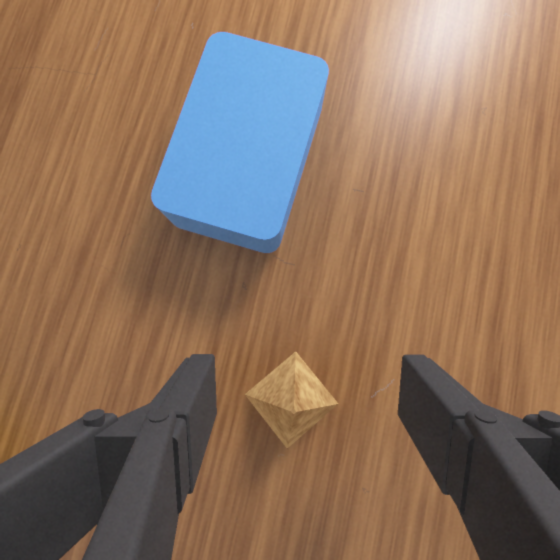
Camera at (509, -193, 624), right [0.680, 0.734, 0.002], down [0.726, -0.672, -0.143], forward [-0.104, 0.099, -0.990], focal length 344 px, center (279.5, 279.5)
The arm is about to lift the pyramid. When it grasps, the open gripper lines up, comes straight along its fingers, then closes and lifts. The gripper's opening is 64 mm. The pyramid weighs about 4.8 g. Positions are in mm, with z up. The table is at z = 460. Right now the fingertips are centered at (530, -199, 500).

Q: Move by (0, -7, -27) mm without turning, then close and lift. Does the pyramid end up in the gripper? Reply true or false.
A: false

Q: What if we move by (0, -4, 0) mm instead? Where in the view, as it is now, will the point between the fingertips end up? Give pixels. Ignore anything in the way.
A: (300, 392)

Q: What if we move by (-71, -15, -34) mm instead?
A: (173, 280)

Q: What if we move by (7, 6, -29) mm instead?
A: (323, 378)

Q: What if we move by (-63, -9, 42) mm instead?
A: (118, 243)
